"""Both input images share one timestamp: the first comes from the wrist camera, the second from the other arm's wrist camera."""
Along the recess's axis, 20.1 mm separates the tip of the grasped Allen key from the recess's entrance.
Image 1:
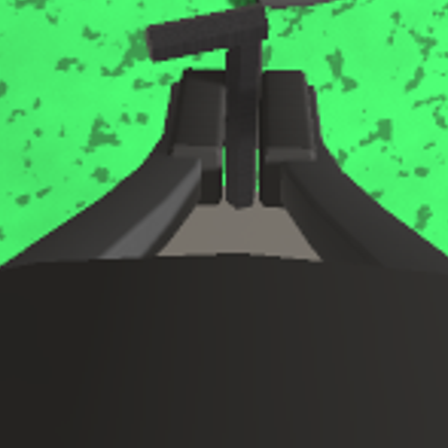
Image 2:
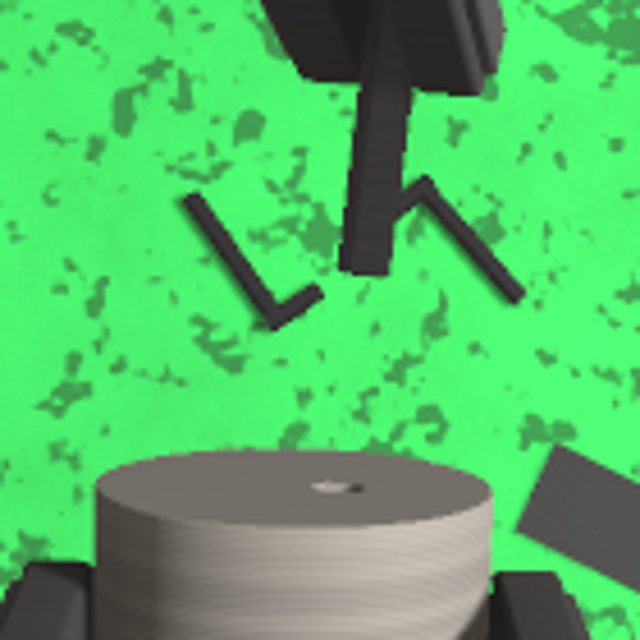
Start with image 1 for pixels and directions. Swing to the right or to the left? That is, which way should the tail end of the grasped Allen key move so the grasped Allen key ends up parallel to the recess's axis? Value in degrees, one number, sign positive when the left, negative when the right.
6
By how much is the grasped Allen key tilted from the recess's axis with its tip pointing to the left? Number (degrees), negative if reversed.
6
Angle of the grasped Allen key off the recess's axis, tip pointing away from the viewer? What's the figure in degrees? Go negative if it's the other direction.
-1
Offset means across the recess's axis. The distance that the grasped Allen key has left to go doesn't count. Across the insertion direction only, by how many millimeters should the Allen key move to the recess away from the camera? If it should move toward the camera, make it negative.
-2.4 mm
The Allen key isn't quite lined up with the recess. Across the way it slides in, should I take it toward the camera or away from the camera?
toward
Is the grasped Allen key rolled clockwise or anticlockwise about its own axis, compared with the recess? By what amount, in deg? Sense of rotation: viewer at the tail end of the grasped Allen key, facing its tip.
Clockwise, 1°
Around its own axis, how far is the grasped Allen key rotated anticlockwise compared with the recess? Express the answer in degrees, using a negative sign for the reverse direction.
-1
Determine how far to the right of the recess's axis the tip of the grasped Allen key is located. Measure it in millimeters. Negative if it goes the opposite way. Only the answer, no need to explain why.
1.3
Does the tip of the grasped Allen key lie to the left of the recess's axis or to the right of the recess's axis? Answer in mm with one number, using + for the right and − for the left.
1.3
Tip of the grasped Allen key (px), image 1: (240, 197)
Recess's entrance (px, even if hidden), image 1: (244, 281)
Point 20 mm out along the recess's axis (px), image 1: (234, 211)
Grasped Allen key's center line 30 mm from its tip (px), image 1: (244, 63)
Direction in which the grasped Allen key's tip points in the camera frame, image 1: [-0.01, 0.77, 0.64]
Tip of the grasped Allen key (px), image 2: (362, 275)
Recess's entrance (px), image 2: (340, 487)
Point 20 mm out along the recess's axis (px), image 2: (345, 276)
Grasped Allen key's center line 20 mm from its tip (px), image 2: (389, 59)
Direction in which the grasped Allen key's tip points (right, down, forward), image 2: [-0.12, 0.98, 0.15]
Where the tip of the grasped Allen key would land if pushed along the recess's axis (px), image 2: (357, 483)
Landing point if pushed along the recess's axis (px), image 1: (250, 267)
